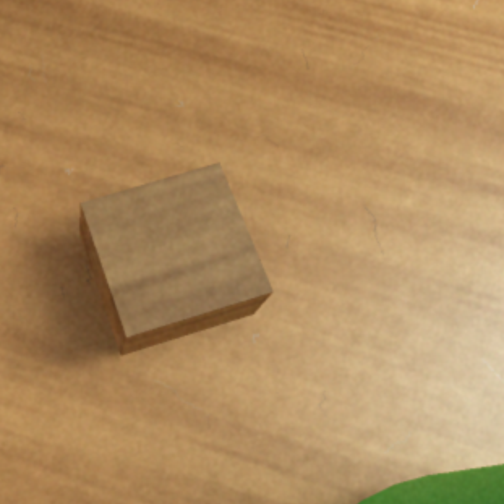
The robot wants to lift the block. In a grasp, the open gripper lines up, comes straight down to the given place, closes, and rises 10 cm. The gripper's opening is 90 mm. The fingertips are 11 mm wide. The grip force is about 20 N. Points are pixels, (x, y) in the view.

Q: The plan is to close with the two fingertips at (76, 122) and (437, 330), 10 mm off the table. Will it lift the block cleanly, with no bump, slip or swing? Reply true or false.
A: false
